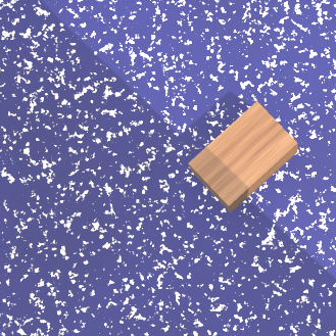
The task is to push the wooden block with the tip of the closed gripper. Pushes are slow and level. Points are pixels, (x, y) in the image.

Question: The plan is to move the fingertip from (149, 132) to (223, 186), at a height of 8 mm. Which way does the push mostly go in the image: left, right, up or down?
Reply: right

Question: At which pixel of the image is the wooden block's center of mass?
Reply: (243, 157)

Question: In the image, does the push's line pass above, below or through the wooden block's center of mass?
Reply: Below it

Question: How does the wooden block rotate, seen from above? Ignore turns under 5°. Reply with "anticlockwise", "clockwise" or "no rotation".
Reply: anticlockwise
